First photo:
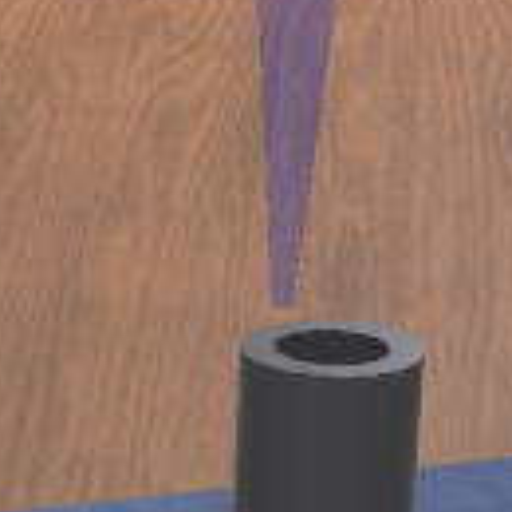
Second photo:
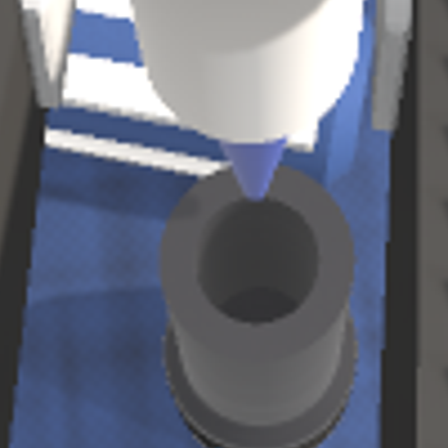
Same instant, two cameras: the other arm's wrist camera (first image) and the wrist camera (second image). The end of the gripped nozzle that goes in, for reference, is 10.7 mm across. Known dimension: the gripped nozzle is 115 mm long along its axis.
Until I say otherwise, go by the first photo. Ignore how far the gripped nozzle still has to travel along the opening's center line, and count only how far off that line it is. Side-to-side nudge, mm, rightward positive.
5.3 mm
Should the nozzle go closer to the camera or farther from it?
Farther
